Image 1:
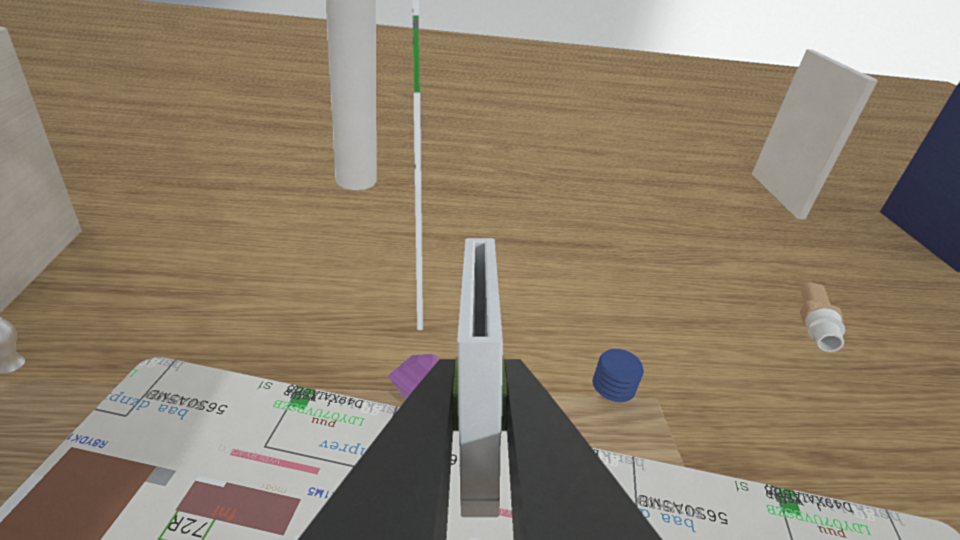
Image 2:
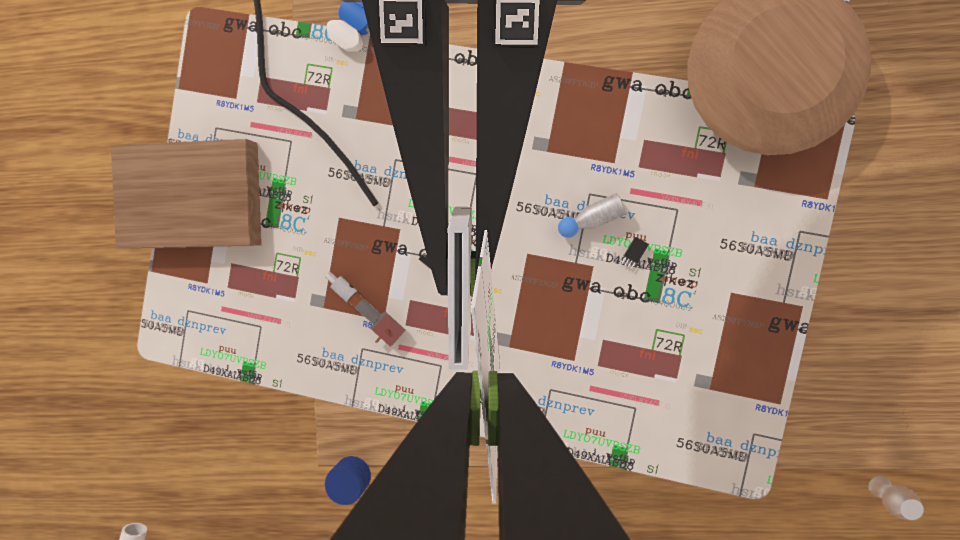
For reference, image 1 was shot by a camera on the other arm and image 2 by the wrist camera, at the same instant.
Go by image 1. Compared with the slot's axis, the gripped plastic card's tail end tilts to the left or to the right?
Right
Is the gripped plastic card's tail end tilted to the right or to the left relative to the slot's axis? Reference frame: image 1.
Right
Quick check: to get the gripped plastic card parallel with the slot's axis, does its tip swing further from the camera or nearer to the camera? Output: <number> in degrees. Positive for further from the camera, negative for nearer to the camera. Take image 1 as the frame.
-1
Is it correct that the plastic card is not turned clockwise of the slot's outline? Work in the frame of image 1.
Yes
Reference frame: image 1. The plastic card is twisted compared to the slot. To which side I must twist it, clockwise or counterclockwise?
Clockwise
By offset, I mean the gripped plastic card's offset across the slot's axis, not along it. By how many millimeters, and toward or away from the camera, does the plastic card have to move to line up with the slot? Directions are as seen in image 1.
2.2 mm away from the camera.
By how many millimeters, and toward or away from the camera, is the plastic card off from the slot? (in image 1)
2.2 mm toward the camera.
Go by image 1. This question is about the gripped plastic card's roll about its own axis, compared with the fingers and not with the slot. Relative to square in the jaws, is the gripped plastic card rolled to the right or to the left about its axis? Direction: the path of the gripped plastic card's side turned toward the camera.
Right
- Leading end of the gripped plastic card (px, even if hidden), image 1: [418, 272]
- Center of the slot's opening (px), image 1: [479, 278]
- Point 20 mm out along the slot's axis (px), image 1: [479, 193]
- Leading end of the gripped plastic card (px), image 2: [492, 296]
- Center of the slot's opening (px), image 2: [458, 301]
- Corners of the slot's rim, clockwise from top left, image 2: [454, 233], [461, 233], [461, 364], [454, 363]
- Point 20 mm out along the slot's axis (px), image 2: [455, 320]
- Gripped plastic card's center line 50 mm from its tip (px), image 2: [488, 349]
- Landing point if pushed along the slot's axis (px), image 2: [492, 294]
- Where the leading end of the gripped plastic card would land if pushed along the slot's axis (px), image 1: [419, 283]
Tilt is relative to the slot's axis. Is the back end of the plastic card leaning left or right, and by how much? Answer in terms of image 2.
Left, 2°
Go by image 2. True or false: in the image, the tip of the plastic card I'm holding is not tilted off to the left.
True
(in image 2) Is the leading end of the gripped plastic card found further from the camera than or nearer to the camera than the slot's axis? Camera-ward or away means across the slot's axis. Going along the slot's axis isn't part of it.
Nearer
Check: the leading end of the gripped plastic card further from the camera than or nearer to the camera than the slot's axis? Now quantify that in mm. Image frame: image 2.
Nearer, 3.8 mm
